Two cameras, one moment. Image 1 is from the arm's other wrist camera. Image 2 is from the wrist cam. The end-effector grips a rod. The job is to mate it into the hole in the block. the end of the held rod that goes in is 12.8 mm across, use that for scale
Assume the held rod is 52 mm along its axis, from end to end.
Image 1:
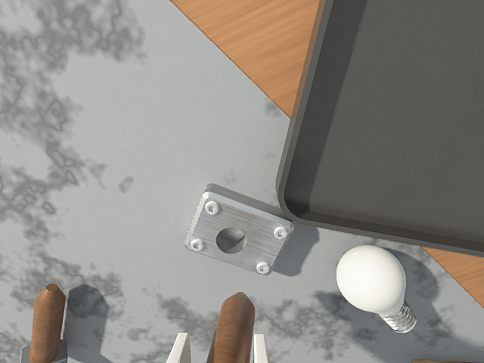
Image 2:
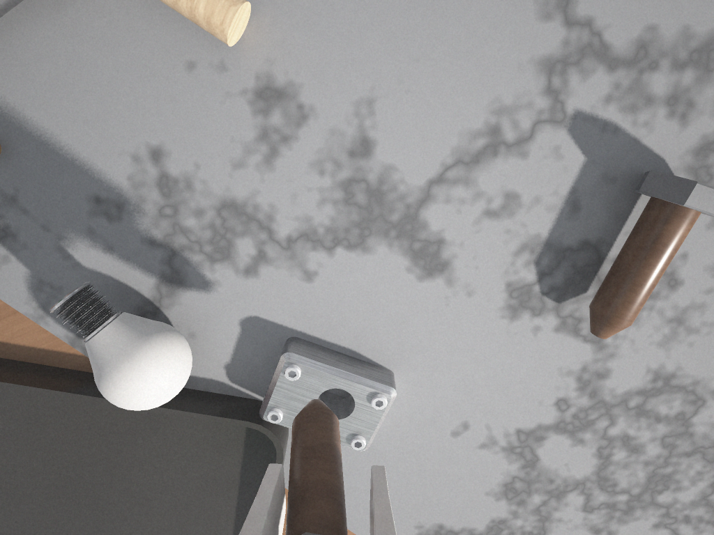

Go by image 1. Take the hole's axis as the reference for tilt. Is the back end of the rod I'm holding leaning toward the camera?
Yes.
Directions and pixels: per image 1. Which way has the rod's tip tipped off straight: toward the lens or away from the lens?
Away from the lens, by 3°.
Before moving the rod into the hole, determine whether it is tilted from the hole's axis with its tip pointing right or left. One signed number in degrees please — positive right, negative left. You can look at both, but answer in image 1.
+6
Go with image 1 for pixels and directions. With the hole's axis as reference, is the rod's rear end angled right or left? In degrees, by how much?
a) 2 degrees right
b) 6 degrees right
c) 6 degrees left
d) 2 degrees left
c
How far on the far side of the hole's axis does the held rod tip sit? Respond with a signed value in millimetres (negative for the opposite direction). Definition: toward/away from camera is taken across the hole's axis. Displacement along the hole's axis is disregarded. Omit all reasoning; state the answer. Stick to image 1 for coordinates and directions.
+14.2
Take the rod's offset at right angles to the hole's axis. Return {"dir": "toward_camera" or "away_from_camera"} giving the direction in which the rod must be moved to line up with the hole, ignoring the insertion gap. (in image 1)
{"dir": "toward_camera"}
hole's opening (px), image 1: (231, 240)
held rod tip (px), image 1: (240, 297)
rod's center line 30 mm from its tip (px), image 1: (228, 360)
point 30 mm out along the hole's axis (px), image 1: (226, 286)
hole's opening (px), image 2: (336, 404)
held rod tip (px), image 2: (315, 405)
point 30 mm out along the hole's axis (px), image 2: (329, 475)
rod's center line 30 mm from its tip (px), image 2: (316, 499)
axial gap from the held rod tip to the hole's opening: 18.6 mm
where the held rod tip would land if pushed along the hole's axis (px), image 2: (321, 368)
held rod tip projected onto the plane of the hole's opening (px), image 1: (241, 268)
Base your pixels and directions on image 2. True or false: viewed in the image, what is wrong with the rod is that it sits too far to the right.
False
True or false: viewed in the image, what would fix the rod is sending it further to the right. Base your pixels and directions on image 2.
True
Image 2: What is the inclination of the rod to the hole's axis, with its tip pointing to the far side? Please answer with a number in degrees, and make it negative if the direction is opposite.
-2
